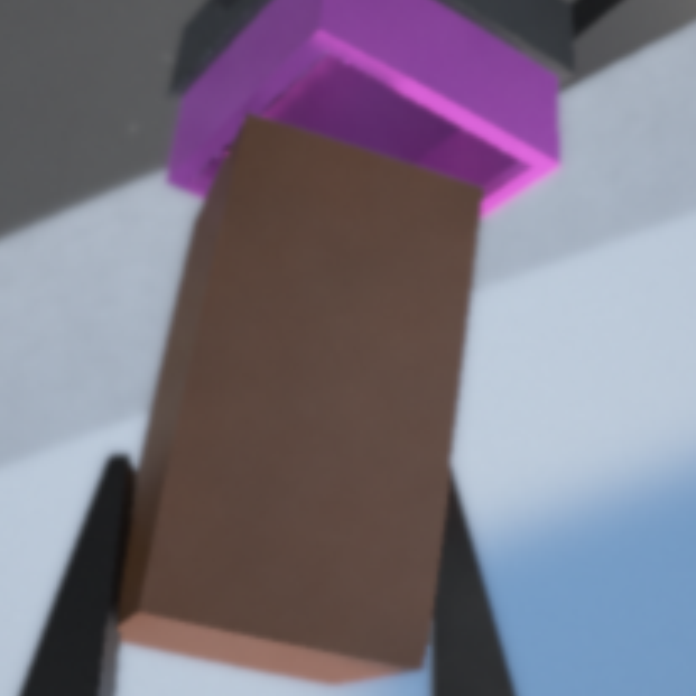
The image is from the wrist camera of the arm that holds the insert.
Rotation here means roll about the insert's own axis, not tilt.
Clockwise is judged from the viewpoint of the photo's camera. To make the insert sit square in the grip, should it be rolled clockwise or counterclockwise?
Counterclockwise
